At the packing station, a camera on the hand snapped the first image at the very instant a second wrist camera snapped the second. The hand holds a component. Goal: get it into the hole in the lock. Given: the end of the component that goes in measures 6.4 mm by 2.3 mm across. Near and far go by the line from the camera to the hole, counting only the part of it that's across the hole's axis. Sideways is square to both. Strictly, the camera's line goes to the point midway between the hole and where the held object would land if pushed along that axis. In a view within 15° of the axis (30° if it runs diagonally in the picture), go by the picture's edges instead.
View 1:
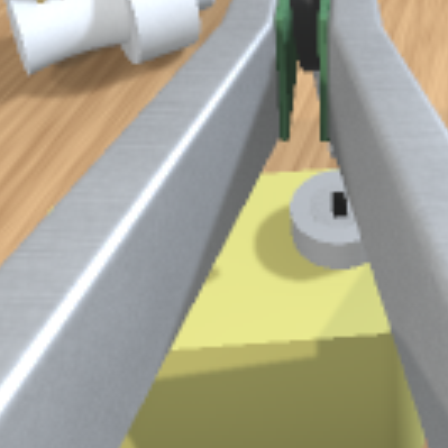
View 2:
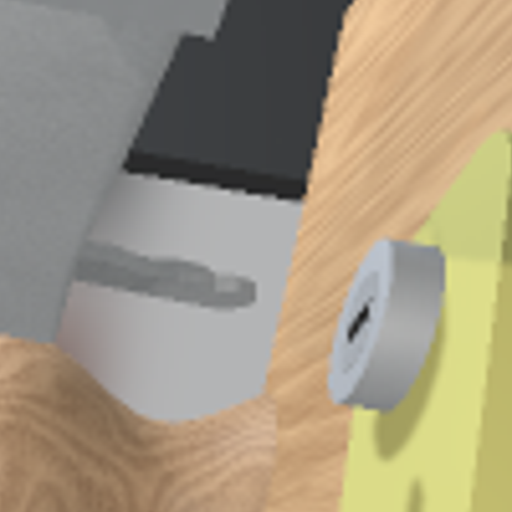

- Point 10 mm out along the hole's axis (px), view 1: (337, 166)
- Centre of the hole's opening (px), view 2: (358, 322)
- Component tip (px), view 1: (337, 153)
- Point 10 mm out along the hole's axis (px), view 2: (284, 309)
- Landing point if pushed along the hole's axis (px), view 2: (364, 314)

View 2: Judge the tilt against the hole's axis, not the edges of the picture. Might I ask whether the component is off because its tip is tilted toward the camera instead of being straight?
No

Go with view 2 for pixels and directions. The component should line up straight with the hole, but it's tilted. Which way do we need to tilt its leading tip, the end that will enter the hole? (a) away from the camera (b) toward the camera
b
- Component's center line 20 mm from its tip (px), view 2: (109, 265)

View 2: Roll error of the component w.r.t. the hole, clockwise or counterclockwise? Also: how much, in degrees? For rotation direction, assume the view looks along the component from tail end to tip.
Can't tell exactly from this view: somewhere between 20° clockwise and 11° counterclockwise. I'd look again from closer, or from another side.

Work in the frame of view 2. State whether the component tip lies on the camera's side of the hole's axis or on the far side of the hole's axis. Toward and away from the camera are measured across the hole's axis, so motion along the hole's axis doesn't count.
Camera's side
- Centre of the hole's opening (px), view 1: (339, 204)
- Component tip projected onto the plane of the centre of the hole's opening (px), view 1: (340, 211)
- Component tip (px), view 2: (252, 295)
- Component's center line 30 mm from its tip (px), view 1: (316, 44)

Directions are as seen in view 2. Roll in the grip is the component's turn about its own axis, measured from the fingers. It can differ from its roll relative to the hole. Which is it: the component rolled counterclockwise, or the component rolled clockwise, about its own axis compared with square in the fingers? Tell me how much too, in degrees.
Unclear from this view: probably between 14° clockwise and 17° counterclockwise. I'd look again from closer, or from another side.

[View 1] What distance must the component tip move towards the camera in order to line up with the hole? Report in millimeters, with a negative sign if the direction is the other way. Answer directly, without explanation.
-1.8

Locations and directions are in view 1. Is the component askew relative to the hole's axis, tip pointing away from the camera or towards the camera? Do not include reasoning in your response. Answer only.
Away

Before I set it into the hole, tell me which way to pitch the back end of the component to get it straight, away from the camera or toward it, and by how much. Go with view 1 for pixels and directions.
Away from the camera by 11°
